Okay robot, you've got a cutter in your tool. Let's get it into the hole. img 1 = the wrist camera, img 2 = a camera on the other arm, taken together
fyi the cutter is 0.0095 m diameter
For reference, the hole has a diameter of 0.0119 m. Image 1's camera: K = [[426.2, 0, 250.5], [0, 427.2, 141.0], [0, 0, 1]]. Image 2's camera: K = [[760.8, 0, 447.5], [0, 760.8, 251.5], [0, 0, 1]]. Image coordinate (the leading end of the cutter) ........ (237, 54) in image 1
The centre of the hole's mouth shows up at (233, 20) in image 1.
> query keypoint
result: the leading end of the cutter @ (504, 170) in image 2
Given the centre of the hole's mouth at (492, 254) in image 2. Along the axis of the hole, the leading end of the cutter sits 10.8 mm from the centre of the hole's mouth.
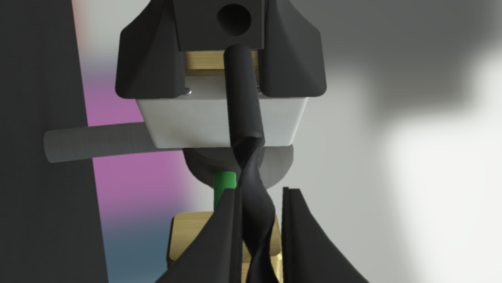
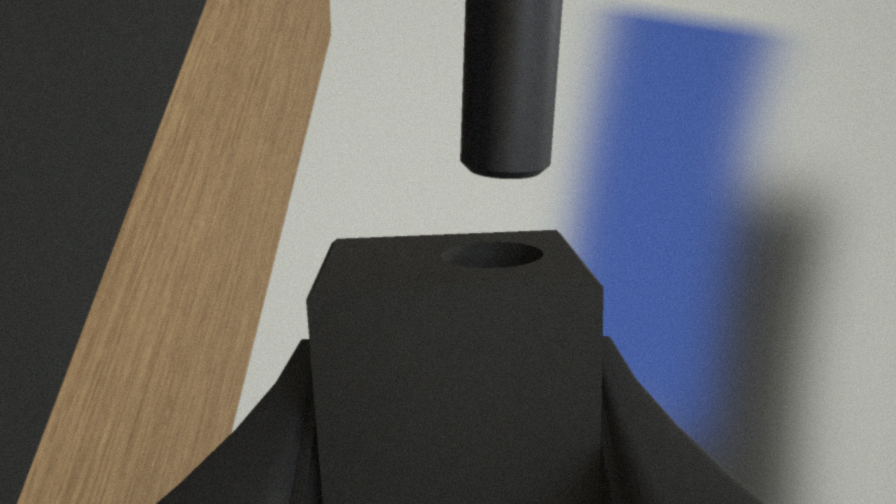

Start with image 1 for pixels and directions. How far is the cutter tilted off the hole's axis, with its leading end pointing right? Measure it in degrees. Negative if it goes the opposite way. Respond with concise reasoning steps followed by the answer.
Leading end at (237, 54)
50 mm back along its center line: (251, 176)
If it were straight, that would be at (239, 165)
The difference has a component of 11.7 px right
At about 4.03 px/mm, that's 11.7 / 4.03 = 2.9 mm
Its tail end leans asin(2.9 / 50) = 3° that way, so its leading end points left
So: -3

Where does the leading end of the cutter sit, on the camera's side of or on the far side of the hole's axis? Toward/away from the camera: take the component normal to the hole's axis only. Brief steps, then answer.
Image 1: leading end at (237, 54), hole at (233, 20)
Image 2: leading end at (504, 170), hole at (492, 254)
Let g be the gap along the axis, d the offset away from image 1's camera, and s the offset to the right in image 1
s ≈ 1.1 mm
In image 1 it looks 10.6 mm out along the axis: 0.47 g + 0.88 d - 0.01 s = 10.6
In image 2 it looks 8.8 mm out along the axis: 0.97 g - 0.26 d + 0.02 s = 8.8
Solving: g = 10.7 mm, d = 6.3 mm
So: far side

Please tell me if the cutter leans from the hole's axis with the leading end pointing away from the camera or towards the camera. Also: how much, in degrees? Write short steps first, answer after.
If it were straight, the cutter would be seen about 32° from end-on
It's seen about 37° from end-on
Its tail end leans 37 - 32 = 5° away from the camera, so its leading end points towards the camera
So: towards, 5°
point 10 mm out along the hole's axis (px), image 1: (233, 35)
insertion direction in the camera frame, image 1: [-0.03, -0.69, 0.72]
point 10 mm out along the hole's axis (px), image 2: (490, 169)
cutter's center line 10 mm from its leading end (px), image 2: (509, 73)
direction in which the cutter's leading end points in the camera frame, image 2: [-0.03, 0.94, 0.34]
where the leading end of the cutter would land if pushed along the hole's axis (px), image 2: (506, 268)
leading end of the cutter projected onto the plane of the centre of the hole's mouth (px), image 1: (237, 37)
